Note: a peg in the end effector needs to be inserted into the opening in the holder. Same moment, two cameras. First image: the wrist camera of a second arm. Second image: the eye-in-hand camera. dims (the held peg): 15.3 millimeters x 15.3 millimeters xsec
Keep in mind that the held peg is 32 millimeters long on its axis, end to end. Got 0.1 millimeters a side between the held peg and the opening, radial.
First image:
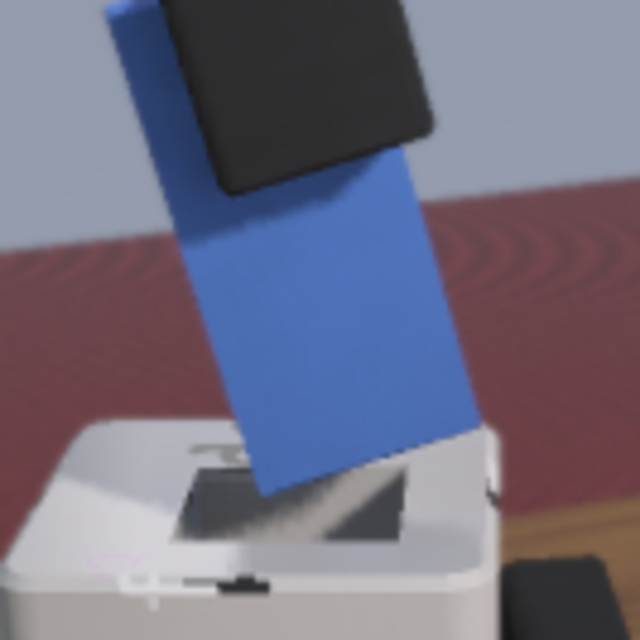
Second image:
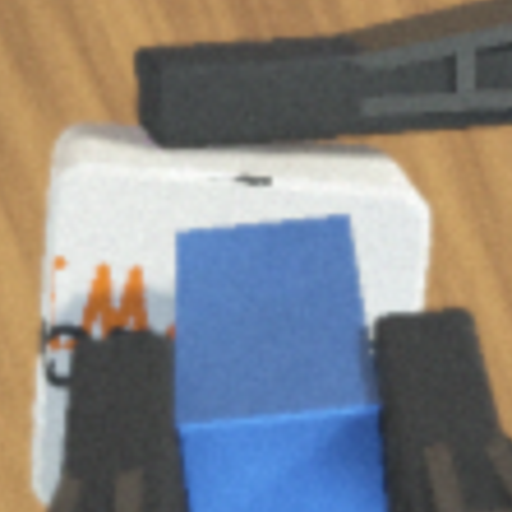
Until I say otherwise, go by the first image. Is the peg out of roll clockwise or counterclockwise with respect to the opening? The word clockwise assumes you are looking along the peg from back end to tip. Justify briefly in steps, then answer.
Across its tip, its midline runs from (252, 469) to (462, 402)
Matched to the opening, that would run from (252, 463) to (463, 408)
So it's rolled about 11° counterclockwise
Answer: Counterclockwise

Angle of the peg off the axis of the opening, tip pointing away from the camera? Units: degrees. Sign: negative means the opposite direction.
-2

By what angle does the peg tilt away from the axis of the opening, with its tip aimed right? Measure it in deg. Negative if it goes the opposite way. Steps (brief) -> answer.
Tip at (357, 436)
10 mm back along its center line: (315, 300)
If it were straight, that would be at (353, 296)
The difference has a component of 37.1 px left
At about 14.77 px/mm, that's 37.1 / 14.77 = 2.5 mm
Its back end leans asin(2.5 / 10) = 14° that way, so its tip points right
Answer: 14
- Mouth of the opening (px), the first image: (293, 502)
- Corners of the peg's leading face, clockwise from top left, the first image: (243, 442), (443, 379), (482, 428), (261, 498)
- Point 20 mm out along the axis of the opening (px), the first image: (281, 222)
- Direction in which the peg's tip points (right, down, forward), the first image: [0.28, 0.90, 0.33]
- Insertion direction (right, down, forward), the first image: [0.03, 0.93, 0.38]
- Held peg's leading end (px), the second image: (270, 297)
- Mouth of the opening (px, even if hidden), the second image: (261, 332)
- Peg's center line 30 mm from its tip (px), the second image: (286, 486)
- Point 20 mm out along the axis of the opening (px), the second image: (280, 396)
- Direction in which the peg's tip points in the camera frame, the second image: [-0.08, -0.51, 0.86]
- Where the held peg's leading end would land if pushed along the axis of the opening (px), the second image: (266, 283)
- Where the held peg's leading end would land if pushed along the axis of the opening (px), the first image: (359, 501)

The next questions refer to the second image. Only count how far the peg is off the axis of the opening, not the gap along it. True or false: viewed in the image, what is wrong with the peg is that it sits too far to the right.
True

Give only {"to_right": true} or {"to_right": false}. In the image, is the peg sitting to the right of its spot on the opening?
{"to_right": true}
